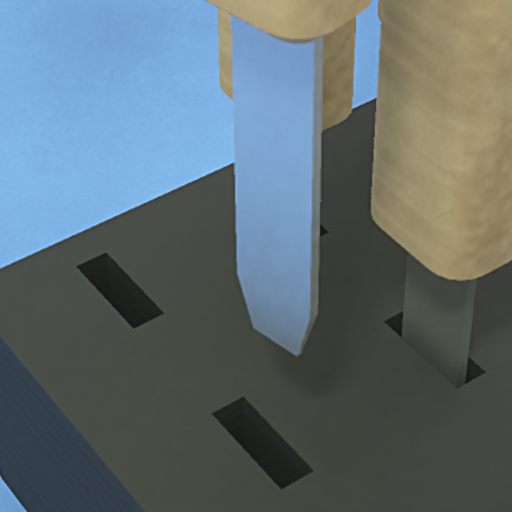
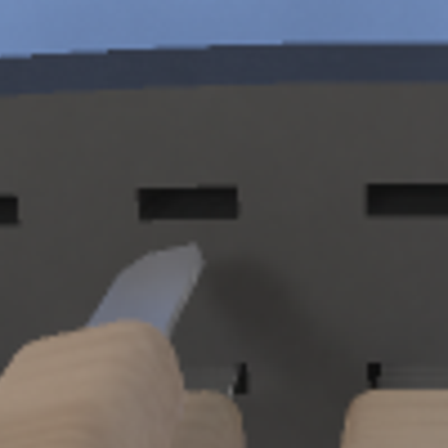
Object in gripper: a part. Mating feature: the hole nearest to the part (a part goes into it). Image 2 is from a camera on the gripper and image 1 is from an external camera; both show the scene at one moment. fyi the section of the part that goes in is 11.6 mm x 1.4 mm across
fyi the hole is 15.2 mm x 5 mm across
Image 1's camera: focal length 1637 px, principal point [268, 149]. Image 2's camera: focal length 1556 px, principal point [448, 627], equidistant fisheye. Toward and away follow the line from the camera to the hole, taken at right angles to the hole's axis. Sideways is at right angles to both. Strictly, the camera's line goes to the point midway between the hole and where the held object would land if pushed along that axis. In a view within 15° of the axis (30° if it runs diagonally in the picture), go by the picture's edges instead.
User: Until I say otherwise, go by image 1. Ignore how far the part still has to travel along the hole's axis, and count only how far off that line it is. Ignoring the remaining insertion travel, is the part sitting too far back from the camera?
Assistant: Yes.
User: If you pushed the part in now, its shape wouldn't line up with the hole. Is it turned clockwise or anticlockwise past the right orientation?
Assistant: It's turned anticlockwise past it.
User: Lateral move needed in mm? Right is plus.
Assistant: -1.9 mm
